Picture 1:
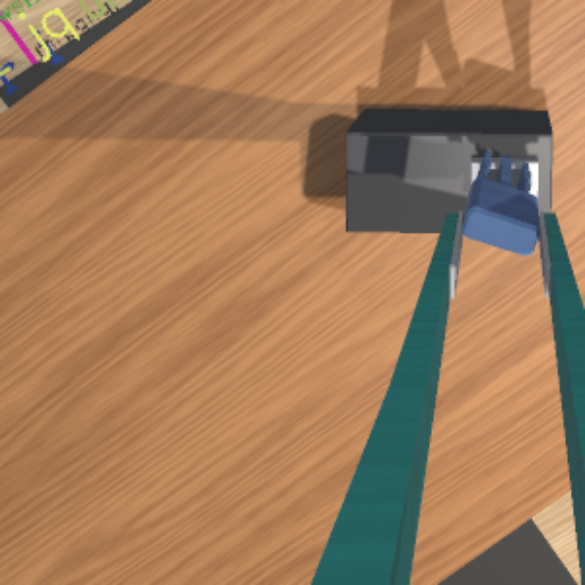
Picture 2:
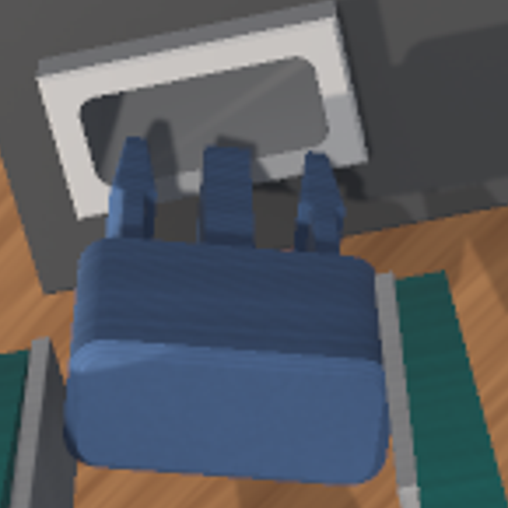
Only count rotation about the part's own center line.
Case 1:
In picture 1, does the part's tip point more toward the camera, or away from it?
away

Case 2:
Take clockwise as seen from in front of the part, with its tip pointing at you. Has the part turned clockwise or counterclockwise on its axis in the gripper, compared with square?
counterclockwise

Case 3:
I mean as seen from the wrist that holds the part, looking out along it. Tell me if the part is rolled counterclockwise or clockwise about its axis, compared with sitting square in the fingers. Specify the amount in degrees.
clockwise, 18°

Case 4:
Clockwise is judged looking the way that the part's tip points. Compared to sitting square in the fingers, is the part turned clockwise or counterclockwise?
clockwise

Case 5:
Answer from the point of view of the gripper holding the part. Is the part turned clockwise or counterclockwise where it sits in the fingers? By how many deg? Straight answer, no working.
clockwise, 18°
